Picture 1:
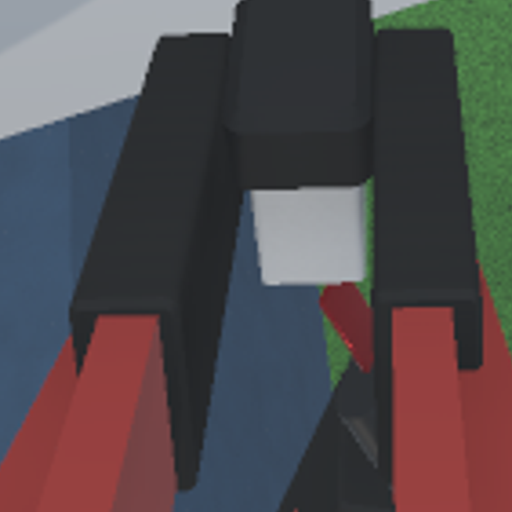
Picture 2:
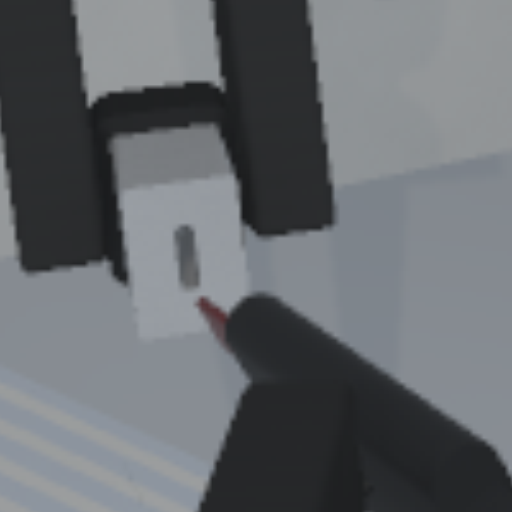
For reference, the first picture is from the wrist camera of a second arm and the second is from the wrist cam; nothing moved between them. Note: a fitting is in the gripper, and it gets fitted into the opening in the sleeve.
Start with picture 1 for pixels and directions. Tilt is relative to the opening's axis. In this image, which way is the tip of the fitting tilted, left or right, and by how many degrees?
Left, 19 degrees
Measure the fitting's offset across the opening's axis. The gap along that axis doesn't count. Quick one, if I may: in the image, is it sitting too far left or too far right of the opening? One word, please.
right
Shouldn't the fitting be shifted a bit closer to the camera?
Yes
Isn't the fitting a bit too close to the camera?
No
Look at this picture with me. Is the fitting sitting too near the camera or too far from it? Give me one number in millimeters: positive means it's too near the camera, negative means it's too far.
-0.9 mm
